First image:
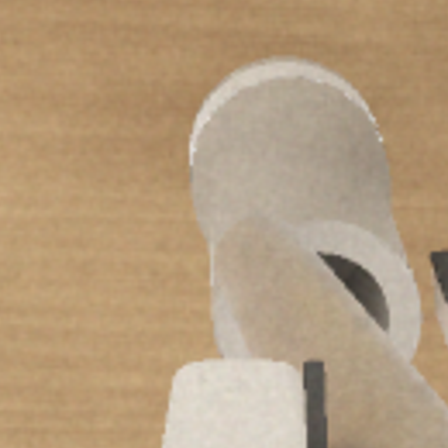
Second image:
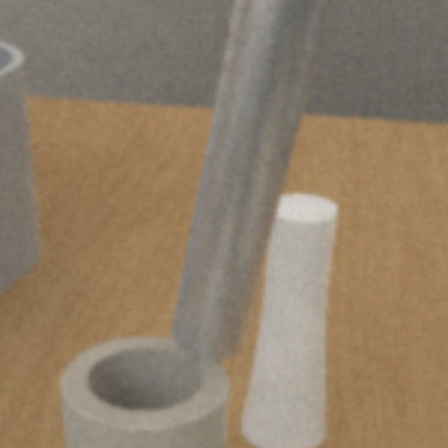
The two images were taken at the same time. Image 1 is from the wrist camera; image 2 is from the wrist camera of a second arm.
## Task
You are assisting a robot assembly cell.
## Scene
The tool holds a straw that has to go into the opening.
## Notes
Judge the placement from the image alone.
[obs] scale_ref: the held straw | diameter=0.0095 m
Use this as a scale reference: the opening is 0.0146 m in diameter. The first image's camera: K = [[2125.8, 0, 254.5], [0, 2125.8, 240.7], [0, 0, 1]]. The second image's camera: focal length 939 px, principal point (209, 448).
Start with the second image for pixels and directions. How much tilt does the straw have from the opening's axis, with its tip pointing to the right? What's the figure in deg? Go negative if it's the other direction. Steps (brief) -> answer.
Tip at (207, 337)
30 mm back along its center line: (258, 110)
If it were straight, that would be at (213, 100)
The difference has a component of 44.6 px to the right
At about 9.16 px/mm, that's 44.6 / 9.16 = 4.9 mm
Its back end leans asin(4.9 / 30) = 9° that way, so its tip points to the left
Answer: -9

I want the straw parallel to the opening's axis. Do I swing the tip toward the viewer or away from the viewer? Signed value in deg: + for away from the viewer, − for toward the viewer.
-4

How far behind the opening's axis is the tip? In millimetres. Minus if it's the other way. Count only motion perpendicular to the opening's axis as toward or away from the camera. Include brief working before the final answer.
The second image: tip at (207, 337), opening at (144, 378)
The first image: tip at (261, 262), opening at (317, 321)
Let g be the gap along the axis, d the offset away from the second image's camera, and s the offset to the right in the second image
s ≈ 7.9 mm
In the second image it looks 5.1 mm out along the axis: 0.84 g + 0.54 d - 0.02 s = 5.1
In the first image it looks -4.3 mm across the axis (right is positive): -1.0 d + 0.06 s = -4.3
Solving: g = 3.2 mm, d = 4.8 mm
Answer: 4.8
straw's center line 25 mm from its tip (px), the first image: (285, 300)
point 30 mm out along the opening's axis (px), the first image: (339, 431)
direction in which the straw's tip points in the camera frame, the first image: [-0.08, -0.12, 0.99]
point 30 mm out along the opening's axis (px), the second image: (140, 142)
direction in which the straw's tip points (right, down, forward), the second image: [-0.19, 0.74, 0.64]
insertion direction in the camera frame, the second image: [-0.02, 0.80, 0.61]
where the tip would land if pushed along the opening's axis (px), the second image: (206, 358)
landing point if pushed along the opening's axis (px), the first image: (260, 253)

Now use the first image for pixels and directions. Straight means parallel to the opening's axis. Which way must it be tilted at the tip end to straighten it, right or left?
right

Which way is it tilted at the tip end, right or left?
left
